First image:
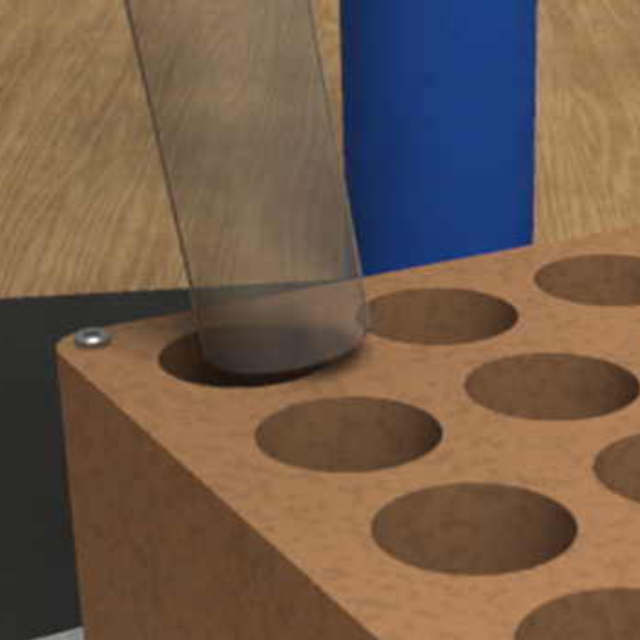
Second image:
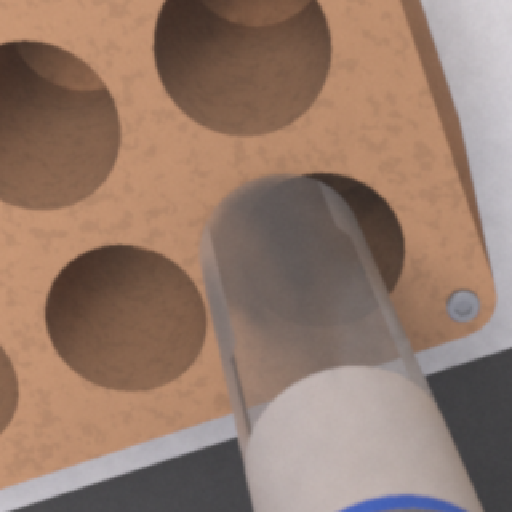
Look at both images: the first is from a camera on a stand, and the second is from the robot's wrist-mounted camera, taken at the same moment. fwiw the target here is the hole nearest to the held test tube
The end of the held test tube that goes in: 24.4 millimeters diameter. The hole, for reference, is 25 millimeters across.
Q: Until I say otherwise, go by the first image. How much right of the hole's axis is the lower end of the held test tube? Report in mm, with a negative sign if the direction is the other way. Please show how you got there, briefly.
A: Tip at [288, 343], hole at [244, 355]
Gap along the axis ≈ 1.8 mm
Pushed straight in, it lands at [289, 355]
Its miss has a component of 44.4 px right
Scale that way ≈ 6.93 px/mm
Offset = 44.4 / 6.93 = 6.4 mm
=> +6.4

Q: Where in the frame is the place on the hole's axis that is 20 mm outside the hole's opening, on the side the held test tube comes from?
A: [238, 223]

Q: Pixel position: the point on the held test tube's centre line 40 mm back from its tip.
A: [233, 75]

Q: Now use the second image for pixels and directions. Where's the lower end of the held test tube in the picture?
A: [279, 249]

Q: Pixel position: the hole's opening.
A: [322, 252]

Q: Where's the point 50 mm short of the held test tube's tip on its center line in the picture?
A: [332, 413]

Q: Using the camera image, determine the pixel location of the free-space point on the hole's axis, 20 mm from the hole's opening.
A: [322, 310]

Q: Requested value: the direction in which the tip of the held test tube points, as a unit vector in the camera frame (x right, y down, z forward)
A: [-0.15, -0.57, 0.81]

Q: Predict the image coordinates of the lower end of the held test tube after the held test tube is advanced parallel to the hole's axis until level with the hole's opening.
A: [280, 245]

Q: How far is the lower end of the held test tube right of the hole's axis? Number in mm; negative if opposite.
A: -6.4

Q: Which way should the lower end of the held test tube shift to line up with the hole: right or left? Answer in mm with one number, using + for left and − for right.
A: -6.4
